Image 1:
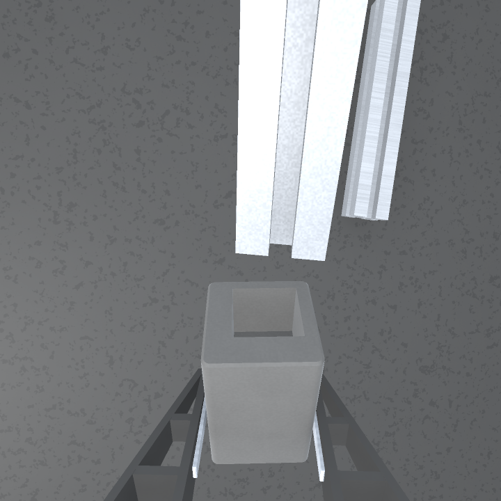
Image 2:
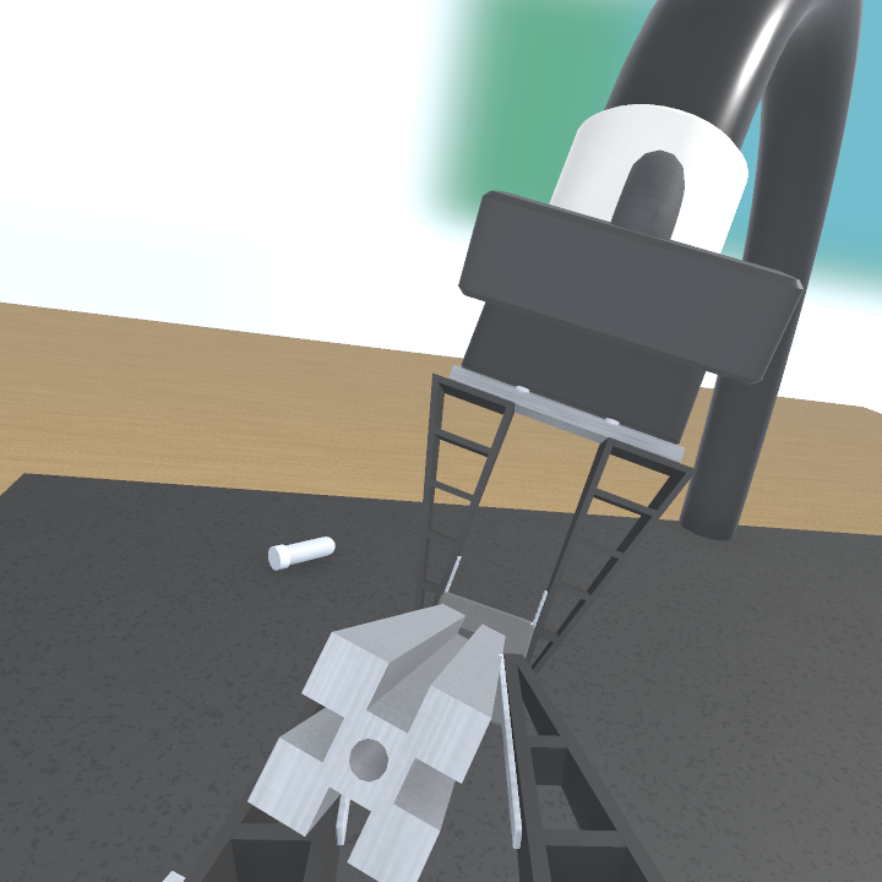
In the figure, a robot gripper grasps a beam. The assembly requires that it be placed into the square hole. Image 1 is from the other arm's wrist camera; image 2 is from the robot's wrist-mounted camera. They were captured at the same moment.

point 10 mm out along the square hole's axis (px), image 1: (267, 285)
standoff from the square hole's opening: 30 mm
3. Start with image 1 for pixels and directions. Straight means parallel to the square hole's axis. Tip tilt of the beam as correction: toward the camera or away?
As correction, the tip should be tilted 3.8° away from the camera.
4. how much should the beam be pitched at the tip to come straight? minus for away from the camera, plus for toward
-3.8°
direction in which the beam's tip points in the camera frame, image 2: [0.11, 0.21, 0.97]
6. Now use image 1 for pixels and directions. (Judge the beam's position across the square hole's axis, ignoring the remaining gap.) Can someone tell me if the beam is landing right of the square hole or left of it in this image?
It's landing right of it.
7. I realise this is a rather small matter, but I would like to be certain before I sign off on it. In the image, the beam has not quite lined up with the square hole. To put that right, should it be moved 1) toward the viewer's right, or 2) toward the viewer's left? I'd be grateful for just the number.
2
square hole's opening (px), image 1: (266, 310)
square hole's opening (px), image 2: (465, 663)
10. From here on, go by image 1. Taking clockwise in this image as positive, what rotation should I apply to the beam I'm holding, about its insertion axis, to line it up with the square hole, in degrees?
-7.5°
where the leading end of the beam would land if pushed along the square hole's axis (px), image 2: (460, 648)
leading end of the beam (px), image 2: (458, 652)
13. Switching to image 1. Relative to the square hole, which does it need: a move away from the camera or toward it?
away
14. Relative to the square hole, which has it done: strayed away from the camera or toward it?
toward
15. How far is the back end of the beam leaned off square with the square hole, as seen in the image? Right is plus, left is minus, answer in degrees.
1.7°
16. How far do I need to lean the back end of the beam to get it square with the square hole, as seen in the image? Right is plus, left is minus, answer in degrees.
-1.7°
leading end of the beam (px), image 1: (281, 235)
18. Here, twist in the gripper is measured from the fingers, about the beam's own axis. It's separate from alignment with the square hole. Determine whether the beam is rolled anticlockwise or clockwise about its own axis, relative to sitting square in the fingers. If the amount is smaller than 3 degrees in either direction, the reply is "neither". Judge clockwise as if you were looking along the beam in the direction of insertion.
clockwise
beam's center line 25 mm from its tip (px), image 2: (450, 661)
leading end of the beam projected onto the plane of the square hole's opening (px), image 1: (276, 320)
